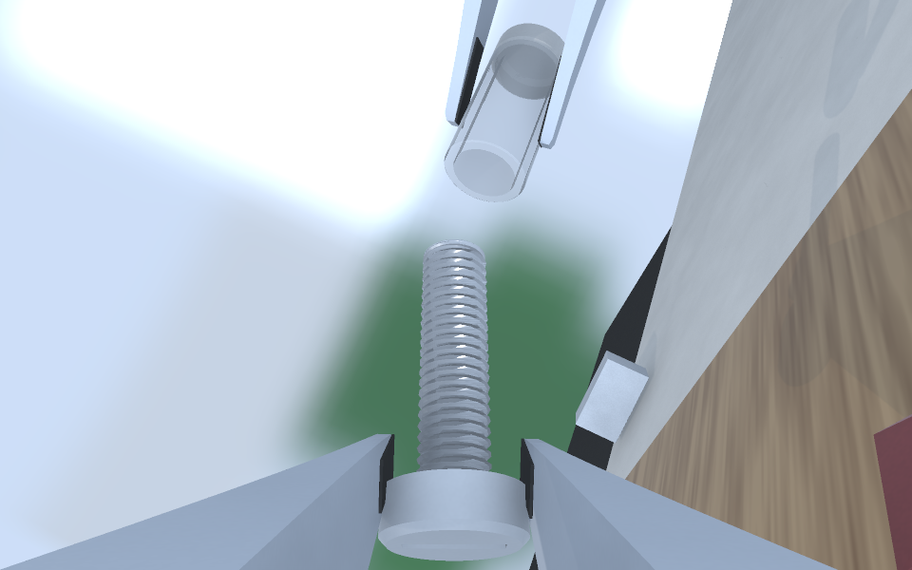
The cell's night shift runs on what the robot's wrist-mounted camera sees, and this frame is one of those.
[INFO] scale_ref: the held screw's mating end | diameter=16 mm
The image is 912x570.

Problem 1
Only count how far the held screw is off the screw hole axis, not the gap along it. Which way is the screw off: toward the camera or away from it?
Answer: Away from the camera, 3.9 mm.
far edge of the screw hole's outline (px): [476, 192]
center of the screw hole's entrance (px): [484, 173]
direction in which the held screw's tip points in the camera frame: [0.00, -0.85, 0.53]
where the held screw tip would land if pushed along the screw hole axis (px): [484, 184]
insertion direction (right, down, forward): [0.32, -0.79, 0.53]
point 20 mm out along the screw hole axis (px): [460, 229]
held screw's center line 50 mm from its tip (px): [454, 449]
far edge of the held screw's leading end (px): [448, 271]
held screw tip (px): [454, 256]
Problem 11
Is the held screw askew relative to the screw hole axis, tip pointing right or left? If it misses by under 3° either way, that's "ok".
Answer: left
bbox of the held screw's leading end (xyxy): [425, 239, 483, 271]
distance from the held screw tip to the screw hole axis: 4.1 mm
